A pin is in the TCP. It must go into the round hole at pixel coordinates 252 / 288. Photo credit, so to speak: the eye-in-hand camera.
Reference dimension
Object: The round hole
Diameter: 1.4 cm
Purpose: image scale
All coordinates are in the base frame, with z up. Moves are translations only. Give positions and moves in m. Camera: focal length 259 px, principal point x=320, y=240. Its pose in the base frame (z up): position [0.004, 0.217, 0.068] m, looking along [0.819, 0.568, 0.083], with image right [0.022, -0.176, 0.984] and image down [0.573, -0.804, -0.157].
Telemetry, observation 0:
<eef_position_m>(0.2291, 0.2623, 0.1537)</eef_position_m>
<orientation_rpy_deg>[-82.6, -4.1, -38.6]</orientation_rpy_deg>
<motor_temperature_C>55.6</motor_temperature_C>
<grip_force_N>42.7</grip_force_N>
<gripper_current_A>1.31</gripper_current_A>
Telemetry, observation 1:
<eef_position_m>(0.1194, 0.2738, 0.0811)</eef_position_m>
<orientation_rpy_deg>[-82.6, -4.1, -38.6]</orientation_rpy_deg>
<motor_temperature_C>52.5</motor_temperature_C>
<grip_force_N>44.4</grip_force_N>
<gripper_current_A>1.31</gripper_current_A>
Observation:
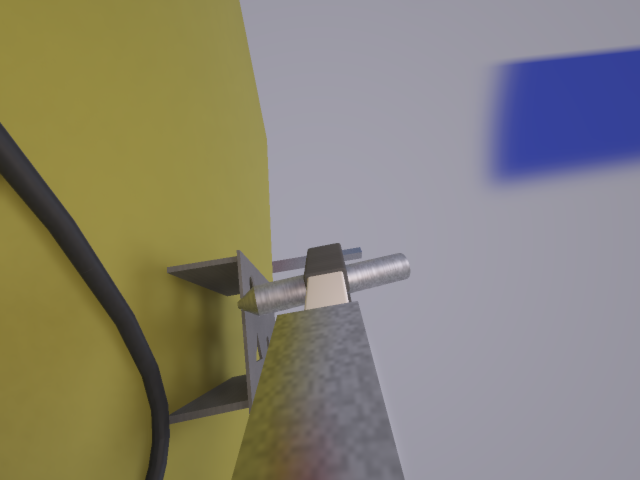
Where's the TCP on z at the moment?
0.0811 m
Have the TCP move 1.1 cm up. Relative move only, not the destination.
(0.0000, 0.0000, 0.0110)
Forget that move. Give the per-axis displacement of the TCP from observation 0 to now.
(-0.1097, 0.0115, -0.0726)
